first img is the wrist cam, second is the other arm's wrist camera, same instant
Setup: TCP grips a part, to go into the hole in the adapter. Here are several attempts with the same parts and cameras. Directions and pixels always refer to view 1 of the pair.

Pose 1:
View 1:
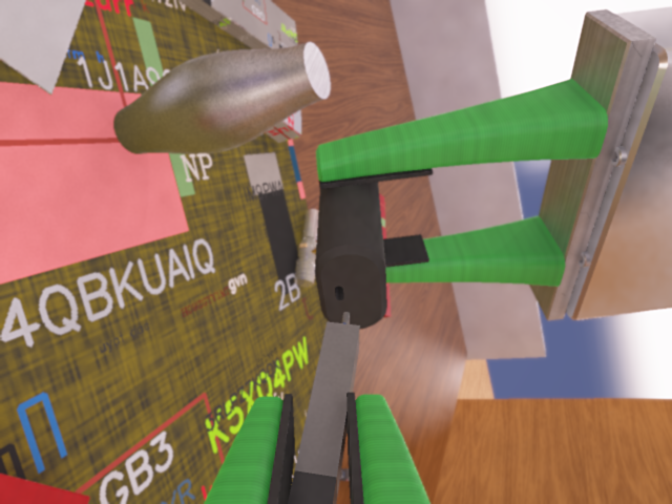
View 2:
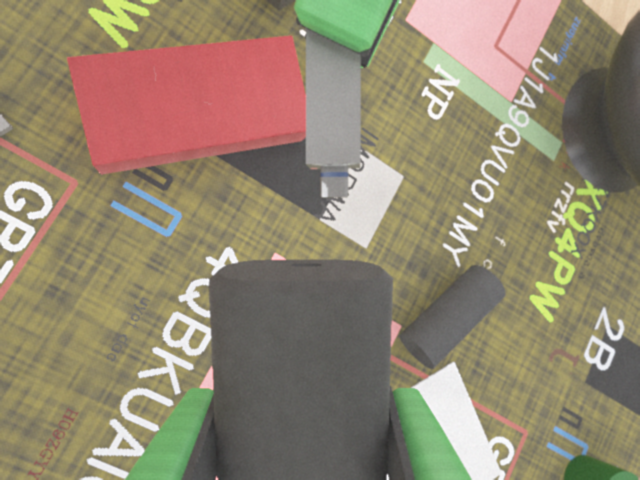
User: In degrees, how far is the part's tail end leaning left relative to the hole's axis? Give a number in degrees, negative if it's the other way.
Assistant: 8
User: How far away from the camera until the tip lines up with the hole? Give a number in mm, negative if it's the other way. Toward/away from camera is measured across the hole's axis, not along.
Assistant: 4.6
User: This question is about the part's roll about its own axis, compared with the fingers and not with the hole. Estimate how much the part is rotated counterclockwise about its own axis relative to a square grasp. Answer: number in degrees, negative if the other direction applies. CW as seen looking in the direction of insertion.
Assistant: 0
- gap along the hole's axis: 11.4 mm

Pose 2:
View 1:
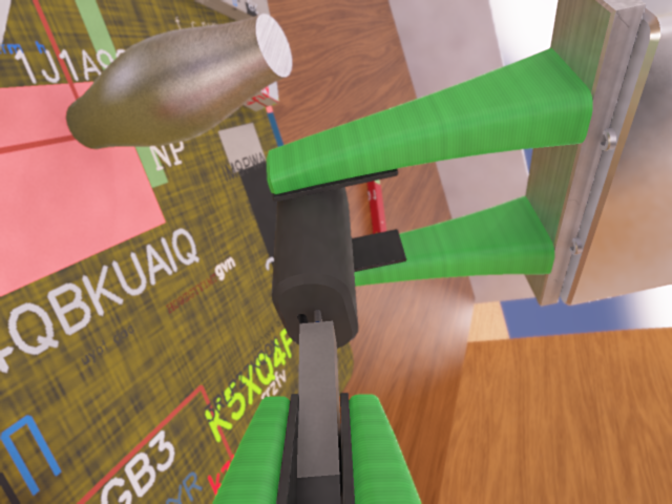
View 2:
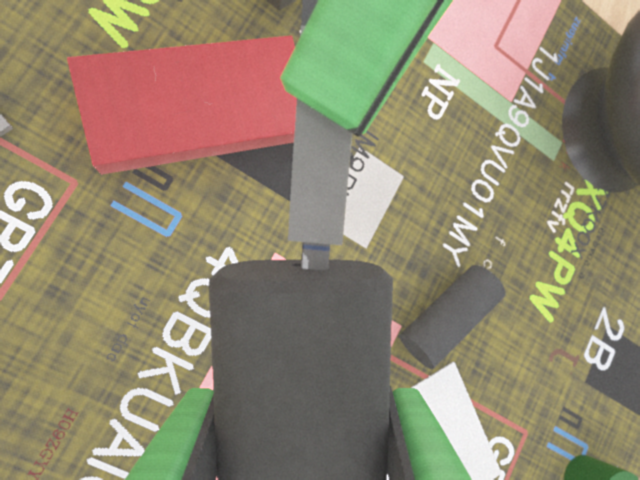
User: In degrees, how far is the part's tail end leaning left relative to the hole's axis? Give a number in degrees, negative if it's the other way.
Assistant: 0
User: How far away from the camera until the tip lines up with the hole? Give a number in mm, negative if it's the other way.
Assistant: 2.0
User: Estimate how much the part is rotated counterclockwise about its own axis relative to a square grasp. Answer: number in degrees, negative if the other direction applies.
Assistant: 5
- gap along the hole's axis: 0.3 mm

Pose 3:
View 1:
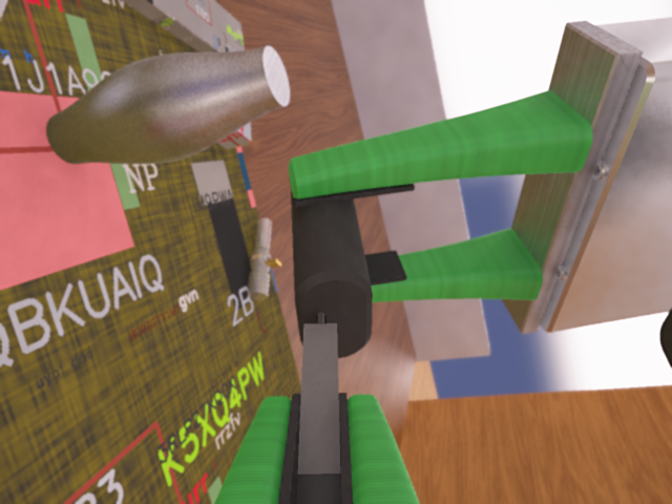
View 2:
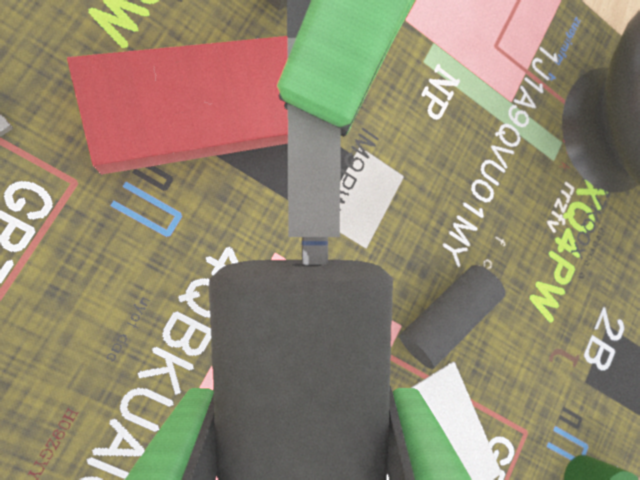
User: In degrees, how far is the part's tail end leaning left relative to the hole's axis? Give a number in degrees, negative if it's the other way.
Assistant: 4
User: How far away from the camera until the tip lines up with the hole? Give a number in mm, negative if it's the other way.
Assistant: 1.4
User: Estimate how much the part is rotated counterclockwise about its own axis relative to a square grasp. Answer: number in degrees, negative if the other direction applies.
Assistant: 0
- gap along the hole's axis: 0.2 mm

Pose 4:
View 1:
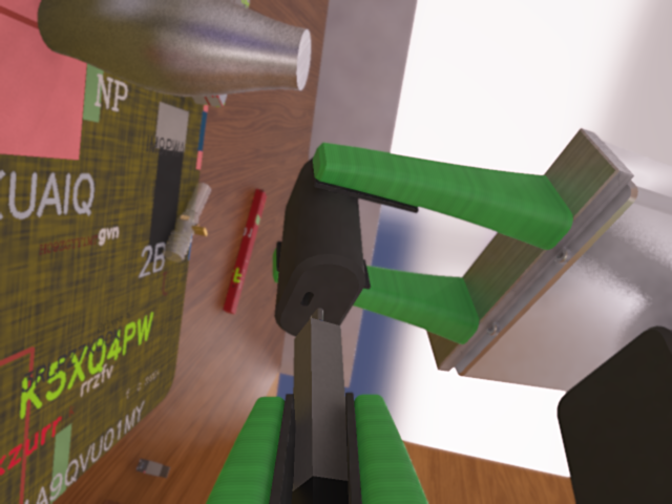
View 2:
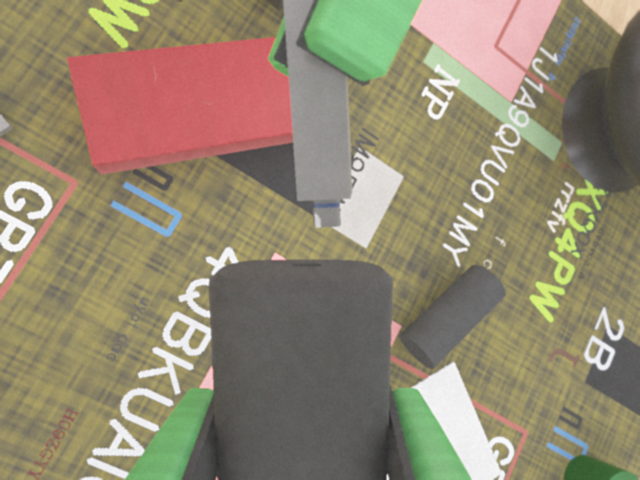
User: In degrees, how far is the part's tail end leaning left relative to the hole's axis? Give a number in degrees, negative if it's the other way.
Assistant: -2
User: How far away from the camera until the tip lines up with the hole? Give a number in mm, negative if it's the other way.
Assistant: 2.9
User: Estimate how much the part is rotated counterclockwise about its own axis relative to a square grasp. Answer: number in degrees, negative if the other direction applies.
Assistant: -28
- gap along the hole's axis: 6.6 mm

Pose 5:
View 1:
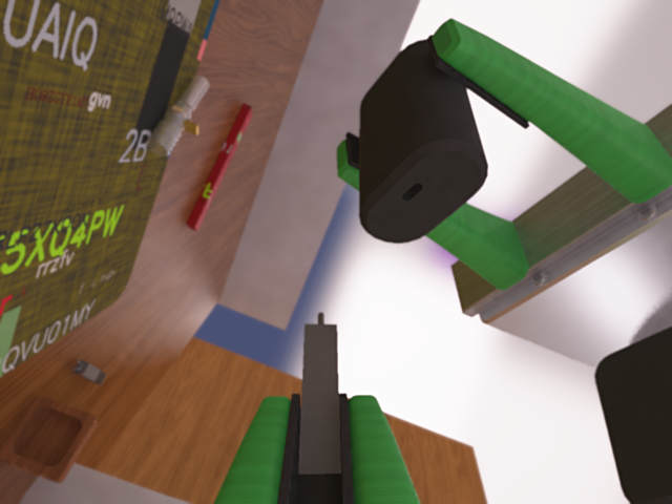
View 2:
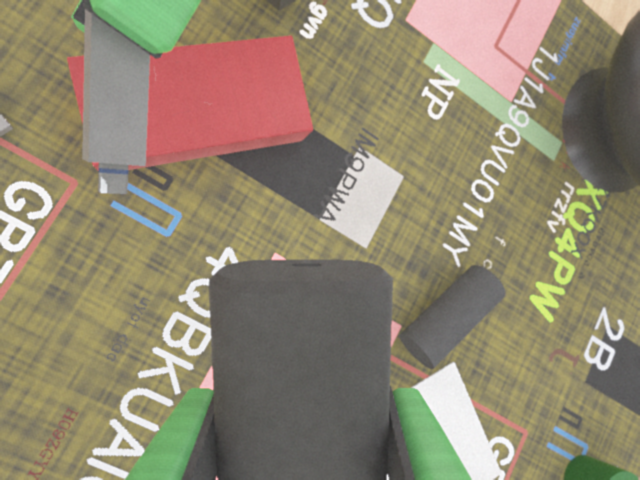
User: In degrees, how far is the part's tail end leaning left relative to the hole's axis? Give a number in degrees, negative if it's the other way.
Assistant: -3
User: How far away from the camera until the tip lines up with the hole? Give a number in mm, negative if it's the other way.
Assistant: -24.8
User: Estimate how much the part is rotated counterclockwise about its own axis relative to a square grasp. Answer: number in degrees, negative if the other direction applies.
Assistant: -2
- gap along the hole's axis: 11.9 mm
